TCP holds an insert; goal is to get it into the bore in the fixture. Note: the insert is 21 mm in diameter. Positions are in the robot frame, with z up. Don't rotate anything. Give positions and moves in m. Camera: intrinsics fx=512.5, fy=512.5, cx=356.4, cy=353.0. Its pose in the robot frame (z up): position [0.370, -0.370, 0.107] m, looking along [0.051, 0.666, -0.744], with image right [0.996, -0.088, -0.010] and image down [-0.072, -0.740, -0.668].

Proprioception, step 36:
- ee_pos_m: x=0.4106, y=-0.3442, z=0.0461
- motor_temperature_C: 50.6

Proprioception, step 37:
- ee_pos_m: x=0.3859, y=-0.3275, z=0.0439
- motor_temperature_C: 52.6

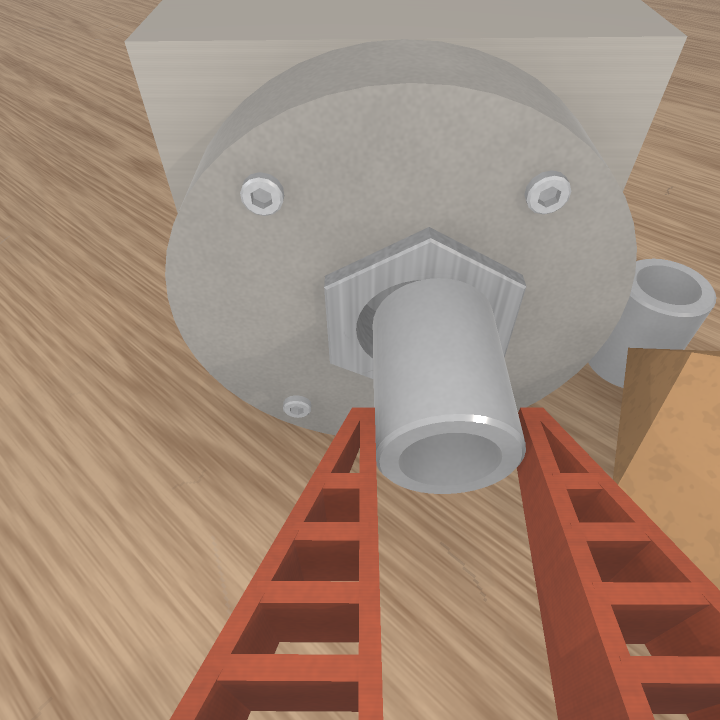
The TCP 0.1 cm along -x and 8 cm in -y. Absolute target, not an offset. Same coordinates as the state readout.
x=0.3849, y=-0.4075, z=0.0439
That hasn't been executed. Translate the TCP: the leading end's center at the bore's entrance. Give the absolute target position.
x=0.3841, y=-0.3267, z=0.0420
